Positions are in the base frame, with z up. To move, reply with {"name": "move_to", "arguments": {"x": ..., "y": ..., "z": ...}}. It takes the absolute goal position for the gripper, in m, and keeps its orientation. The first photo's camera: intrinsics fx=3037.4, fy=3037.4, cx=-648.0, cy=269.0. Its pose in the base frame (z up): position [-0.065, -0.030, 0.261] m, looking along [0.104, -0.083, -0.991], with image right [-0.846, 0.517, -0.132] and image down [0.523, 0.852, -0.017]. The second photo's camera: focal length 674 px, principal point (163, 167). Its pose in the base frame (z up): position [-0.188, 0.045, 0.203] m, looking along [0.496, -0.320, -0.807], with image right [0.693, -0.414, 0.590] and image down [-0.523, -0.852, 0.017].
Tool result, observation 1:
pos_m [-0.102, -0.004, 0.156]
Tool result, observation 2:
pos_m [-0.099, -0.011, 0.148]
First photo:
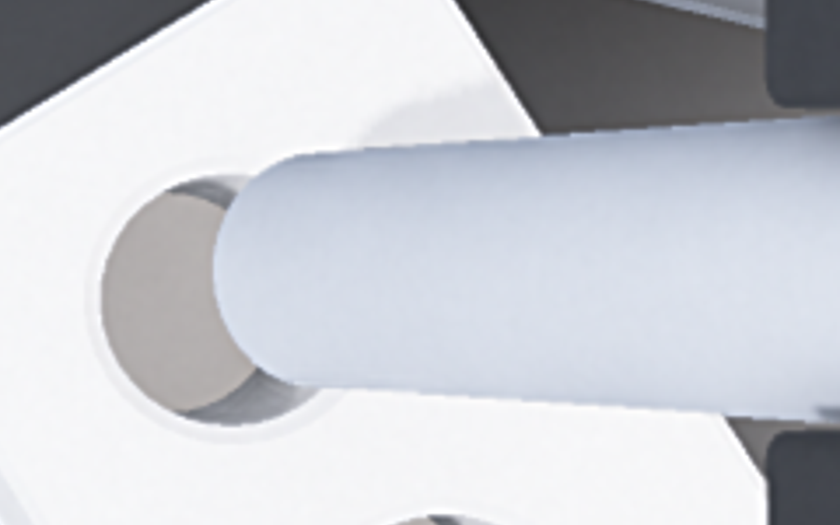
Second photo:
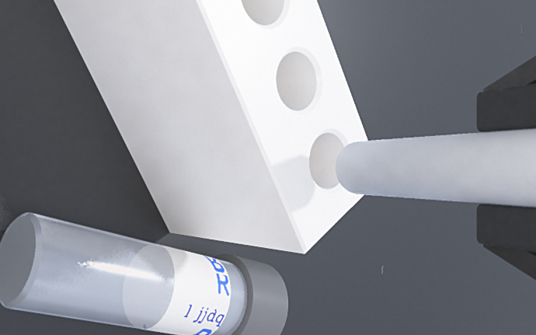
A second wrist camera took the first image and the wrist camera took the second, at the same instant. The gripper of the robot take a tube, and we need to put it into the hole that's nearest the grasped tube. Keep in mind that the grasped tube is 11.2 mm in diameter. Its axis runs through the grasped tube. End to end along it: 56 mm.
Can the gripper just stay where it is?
{"name": "move_to", "arguments": {"x": -0.099, "y": -0.011, "z": 0.148}}
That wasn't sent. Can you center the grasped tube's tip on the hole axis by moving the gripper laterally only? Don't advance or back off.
{"name": "move_to", "arguments": {"x": -0.096, "y": -0.011, "z": 0.148}}
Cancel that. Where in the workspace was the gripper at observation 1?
[-0.102, -0.004, 0.156]
